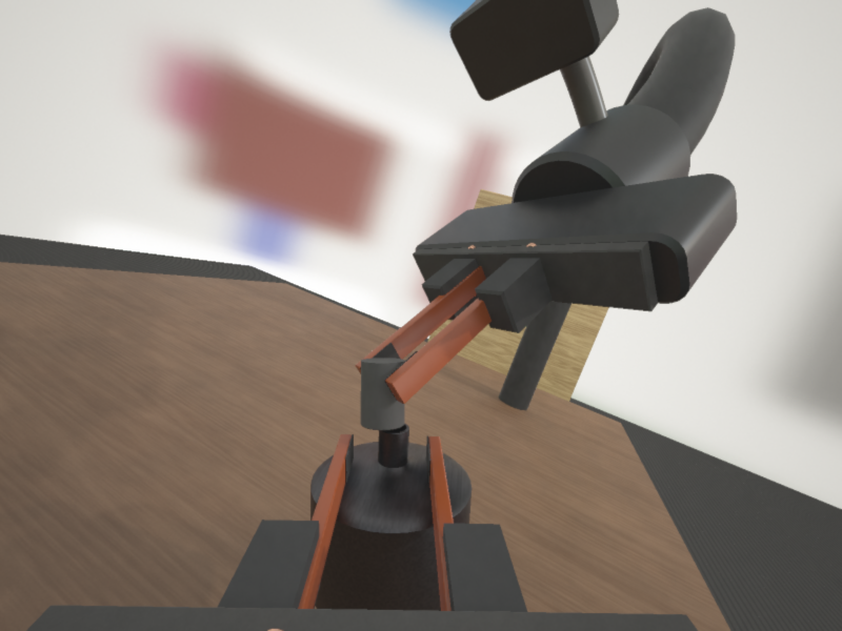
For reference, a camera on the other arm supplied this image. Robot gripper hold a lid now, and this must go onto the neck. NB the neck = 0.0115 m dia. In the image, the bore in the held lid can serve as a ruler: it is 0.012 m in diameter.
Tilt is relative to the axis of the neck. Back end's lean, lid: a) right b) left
b
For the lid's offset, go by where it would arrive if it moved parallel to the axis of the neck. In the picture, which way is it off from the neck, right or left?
left
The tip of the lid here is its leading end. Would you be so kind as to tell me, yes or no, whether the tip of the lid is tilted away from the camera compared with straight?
No
